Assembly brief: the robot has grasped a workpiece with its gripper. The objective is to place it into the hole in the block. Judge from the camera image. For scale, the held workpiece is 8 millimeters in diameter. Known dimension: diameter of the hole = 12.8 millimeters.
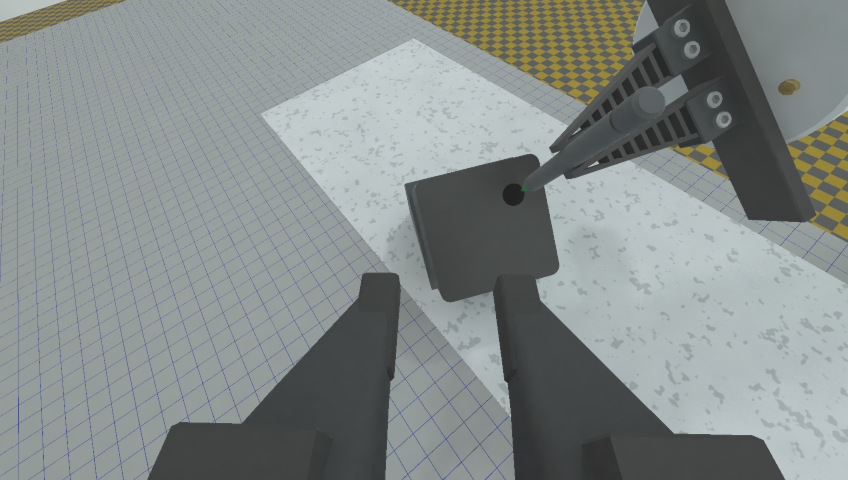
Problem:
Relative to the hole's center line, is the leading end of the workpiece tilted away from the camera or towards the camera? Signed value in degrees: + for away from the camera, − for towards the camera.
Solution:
+4

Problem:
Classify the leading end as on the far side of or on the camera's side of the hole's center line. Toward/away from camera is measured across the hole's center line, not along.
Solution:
Far side
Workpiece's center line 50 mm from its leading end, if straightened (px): (570, 185)
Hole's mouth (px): (513, 194)

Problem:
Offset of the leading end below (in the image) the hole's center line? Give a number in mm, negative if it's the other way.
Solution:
-1.7

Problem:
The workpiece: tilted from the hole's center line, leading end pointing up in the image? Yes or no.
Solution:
No

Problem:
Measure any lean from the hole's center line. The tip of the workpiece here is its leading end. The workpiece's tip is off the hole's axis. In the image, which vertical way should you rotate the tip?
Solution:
Up
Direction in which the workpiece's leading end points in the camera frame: [0.01, 0.05, 1.00]
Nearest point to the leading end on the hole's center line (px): (516, 194)
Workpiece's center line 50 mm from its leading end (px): (559, 164)
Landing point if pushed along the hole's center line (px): (518, 191)
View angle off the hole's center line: 21°
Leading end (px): (521, 190)
